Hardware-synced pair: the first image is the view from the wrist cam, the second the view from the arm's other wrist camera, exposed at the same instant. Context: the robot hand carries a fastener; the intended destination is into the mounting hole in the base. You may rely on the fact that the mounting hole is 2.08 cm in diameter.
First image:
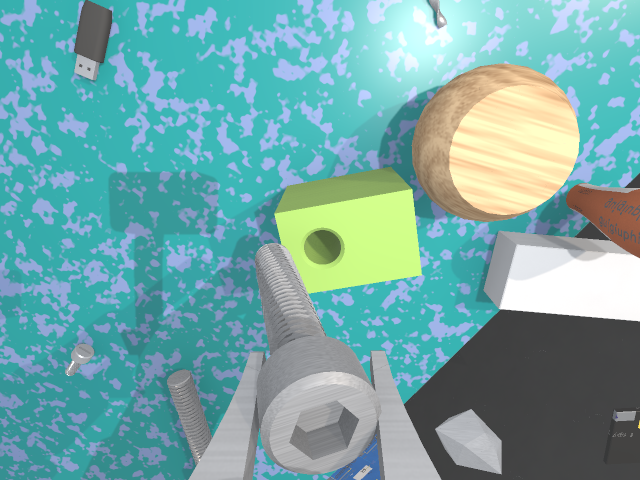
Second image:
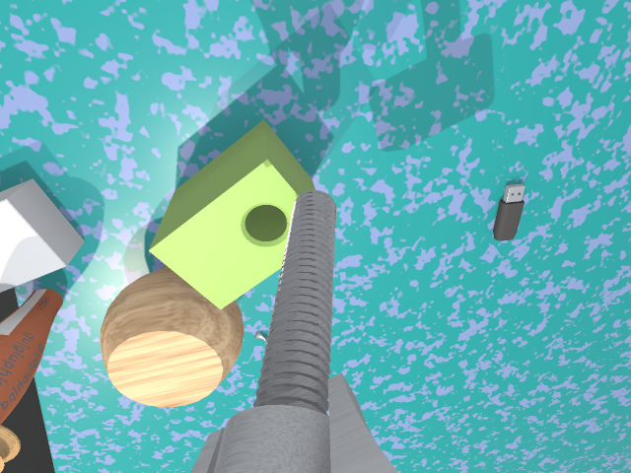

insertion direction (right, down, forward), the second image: [-0.13, -0.50, 0.85]
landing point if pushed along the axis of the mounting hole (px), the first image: (275, 252)
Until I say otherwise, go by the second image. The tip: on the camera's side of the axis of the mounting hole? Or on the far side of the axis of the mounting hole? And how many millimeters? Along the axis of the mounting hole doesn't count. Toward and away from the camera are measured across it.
11 mm to the camera's side
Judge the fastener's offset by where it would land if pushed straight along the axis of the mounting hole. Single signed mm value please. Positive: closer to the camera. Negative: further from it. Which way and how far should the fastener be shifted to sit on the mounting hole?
-11
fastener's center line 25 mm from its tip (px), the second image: (311, 241)
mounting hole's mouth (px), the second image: (266, 225)
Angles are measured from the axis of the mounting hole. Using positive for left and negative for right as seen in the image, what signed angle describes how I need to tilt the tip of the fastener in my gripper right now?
12°
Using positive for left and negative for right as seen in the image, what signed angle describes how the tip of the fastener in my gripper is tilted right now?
-12°
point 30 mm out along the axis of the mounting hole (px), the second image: (268, 259)
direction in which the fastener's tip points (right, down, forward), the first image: [-0.22, -0.30, 0.93]
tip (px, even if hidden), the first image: (272, 259)
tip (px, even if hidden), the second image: (315, 207)
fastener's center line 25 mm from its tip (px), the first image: (278, 277)
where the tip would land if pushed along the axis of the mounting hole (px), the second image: (312, 198)
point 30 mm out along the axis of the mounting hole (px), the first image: (321, 270)
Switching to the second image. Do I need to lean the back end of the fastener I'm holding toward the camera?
Yes.
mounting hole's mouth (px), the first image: (322, 248)
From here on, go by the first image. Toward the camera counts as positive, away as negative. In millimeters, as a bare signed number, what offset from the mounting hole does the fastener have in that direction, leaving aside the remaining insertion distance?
-7
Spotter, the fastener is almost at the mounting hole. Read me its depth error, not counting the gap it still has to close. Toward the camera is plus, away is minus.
-7 mm
